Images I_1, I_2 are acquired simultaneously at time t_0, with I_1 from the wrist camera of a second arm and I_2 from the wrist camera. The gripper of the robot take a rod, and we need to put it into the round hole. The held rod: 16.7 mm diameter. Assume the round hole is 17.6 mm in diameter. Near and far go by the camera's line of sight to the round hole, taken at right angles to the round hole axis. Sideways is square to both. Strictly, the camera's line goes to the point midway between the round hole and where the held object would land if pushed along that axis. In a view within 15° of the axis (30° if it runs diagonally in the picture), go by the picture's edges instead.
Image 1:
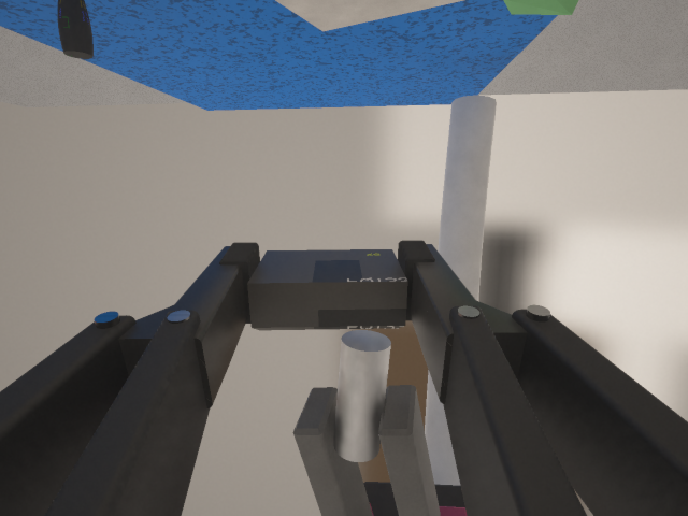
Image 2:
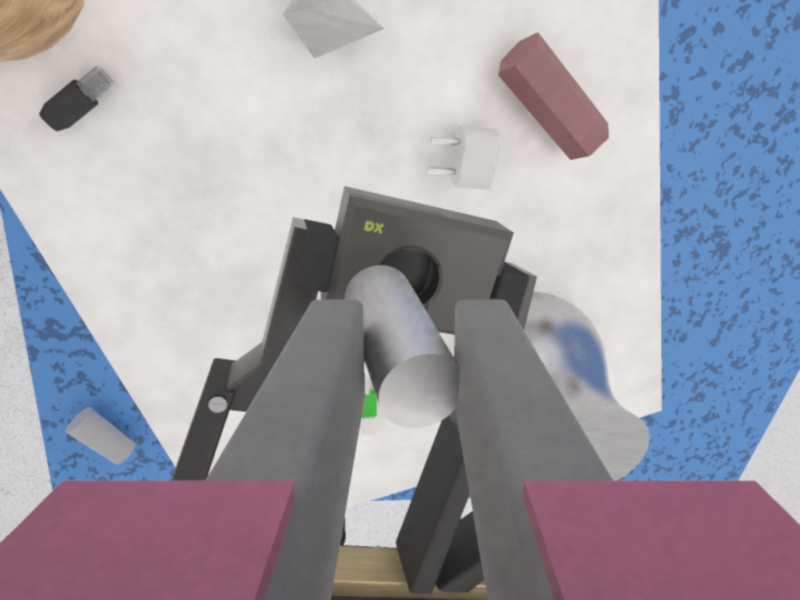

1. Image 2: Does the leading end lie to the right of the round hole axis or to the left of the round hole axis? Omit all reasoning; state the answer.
Left

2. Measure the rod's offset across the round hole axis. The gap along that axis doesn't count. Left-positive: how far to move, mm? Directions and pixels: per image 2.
-9 mm

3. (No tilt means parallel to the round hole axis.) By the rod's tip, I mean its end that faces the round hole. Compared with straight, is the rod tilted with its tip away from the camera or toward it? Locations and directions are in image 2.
It's tilted with its tip toward the camera.

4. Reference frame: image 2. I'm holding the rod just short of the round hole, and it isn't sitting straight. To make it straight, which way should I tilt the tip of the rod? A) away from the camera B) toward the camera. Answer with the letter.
A

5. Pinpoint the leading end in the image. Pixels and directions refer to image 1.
[366, 340]

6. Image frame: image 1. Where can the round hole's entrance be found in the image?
[338, 311]

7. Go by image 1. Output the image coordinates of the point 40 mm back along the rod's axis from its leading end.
[356, 443]

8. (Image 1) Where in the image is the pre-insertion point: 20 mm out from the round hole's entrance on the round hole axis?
[339, 363]

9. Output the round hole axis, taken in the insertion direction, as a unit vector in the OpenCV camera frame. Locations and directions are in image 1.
[-0.01, -0.95, -0.31]

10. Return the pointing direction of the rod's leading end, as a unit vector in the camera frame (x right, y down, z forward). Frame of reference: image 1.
[0.07, -0.97, -0.22]

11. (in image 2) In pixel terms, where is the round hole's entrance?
[408, 280]

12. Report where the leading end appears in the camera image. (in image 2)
[378, 296]

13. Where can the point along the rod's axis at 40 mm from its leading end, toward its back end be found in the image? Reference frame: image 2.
[421, 389]

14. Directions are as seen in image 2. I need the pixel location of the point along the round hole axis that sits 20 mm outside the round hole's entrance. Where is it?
[425, 307]

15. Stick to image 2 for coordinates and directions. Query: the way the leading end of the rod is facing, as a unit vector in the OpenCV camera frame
[-0.25, -0.44, 0.86]

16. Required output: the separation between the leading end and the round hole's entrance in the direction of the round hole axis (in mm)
9 mm

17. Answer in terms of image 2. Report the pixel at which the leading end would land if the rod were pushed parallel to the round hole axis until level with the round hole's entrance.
[372, 283]

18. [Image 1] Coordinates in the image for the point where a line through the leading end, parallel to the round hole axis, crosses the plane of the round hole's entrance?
[366, 315]
